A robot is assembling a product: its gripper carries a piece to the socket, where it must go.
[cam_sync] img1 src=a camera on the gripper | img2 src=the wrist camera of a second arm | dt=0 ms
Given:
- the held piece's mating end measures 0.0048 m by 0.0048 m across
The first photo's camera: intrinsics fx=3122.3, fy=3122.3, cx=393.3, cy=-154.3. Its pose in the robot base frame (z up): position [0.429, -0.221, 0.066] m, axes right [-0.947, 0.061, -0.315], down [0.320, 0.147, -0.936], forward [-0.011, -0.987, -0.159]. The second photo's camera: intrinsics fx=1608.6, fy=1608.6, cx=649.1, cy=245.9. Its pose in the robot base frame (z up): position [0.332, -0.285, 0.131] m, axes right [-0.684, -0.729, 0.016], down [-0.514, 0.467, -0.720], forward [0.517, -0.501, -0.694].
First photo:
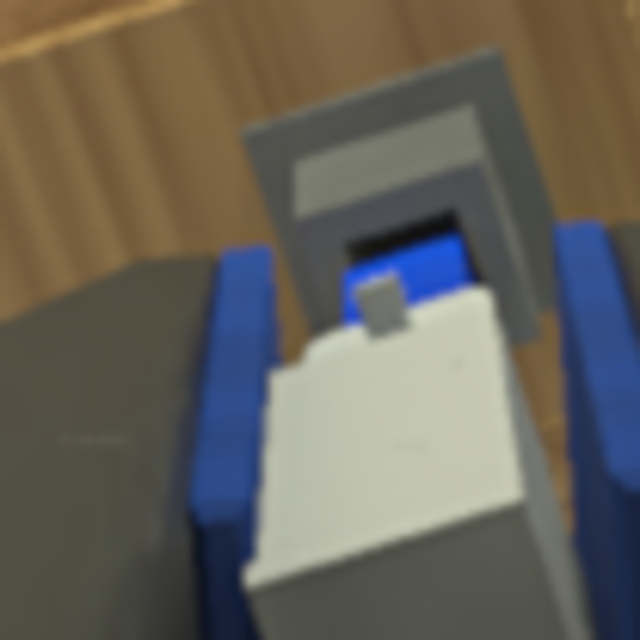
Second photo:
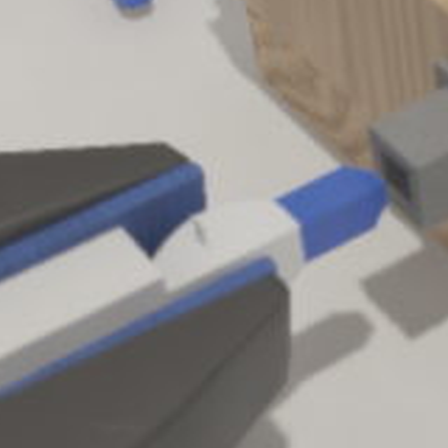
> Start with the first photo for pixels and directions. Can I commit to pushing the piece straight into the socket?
Yes. It's lined up and straight, so push it straight in.

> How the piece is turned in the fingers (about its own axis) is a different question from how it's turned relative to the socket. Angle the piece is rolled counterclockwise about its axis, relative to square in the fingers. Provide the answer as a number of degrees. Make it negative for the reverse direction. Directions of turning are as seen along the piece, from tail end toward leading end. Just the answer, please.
14.2

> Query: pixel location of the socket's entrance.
[418, 279]

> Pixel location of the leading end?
[418, 291]

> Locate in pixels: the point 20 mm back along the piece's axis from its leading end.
[431, 463]

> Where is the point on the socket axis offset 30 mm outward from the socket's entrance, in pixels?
[439, 554]

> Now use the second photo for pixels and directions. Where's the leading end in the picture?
[379, 186]

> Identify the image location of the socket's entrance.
[396, 179]

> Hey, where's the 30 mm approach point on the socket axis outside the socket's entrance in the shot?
[110, 323]

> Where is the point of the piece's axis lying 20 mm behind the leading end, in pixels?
[192, 280]

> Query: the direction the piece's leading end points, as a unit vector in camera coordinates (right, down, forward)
[0.76, -0.44, 0.48]

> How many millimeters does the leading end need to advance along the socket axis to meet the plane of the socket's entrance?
1.9 mm

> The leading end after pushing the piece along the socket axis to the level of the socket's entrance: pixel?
[395, 178]

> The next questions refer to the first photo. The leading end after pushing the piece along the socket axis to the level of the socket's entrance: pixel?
[417, 277]

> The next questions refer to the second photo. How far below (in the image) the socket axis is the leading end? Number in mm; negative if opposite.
-0.1
